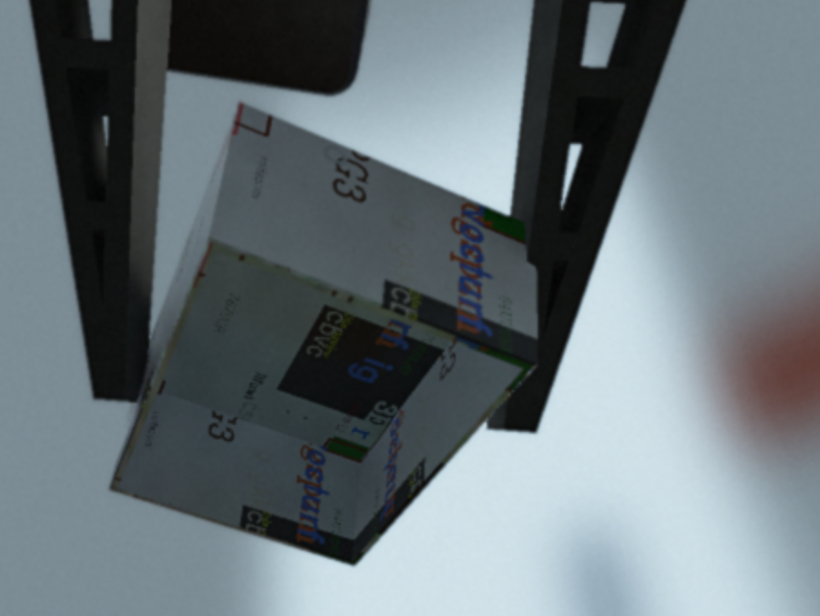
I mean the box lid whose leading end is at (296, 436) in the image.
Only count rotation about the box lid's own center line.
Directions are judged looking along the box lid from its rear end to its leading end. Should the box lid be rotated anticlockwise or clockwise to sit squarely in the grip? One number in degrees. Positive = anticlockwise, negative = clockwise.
-20

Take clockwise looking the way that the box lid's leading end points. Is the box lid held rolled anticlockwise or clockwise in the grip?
anticlockwise

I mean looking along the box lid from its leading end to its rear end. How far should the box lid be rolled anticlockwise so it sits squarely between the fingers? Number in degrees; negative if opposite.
20
